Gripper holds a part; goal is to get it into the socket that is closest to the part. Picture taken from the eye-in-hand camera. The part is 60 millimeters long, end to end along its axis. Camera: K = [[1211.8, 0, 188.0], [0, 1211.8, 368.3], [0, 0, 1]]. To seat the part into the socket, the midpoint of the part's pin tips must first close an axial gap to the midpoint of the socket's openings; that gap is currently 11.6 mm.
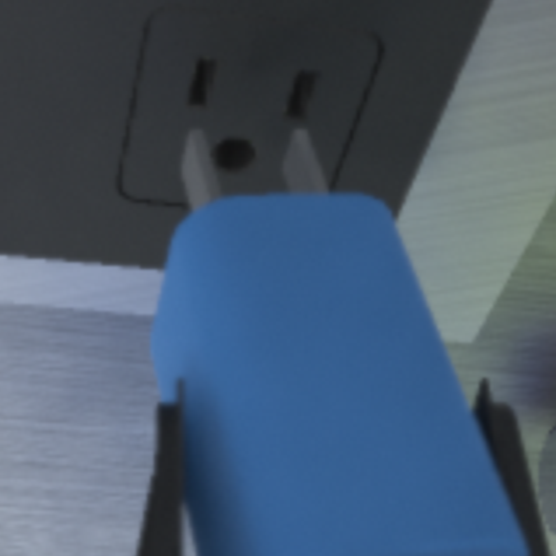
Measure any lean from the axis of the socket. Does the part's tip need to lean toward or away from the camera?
It needs to lean away from the camera.

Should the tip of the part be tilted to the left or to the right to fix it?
The tip should be tilted to the right.

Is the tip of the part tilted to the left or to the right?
The tip is tilted to the left.

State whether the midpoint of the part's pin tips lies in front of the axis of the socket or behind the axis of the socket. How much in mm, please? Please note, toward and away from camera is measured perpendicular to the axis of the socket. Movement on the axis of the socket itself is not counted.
in front, 1.1 mm

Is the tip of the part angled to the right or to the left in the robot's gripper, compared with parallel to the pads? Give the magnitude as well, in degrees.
left, 11°

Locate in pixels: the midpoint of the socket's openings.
[243, 122]

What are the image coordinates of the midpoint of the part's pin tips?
[234, 179]

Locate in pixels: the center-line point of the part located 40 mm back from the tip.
[316, 450]

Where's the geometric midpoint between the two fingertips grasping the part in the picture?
[326, 417]

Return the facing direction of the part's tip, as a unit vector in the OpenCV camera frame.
[-0.19, -0.79, 0.58]
